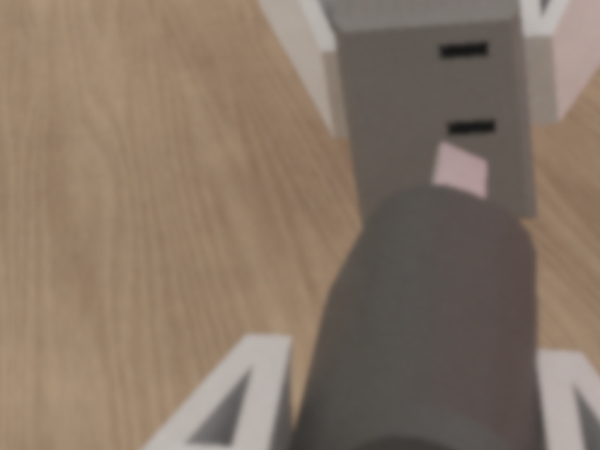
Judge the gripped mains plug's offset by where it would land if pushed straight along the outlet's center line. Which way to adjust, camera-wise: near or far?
Near.
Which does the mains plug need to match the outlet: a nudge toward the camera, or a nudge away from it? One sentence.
It needs a nudge toward the camera.
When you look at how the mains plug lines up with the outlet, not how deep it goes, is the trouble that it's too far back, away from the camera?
Yes
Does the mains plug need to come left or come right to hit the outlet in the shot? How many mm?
Right, 3.3 mm
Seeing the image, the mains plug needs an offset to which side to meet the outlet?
The right
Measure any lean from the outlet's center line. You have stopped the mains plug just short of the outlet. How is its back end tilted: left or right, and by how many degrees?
Left, 2°
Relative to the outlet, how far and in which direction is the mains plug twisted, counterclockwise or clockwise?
It's twisted 31° clockwise.
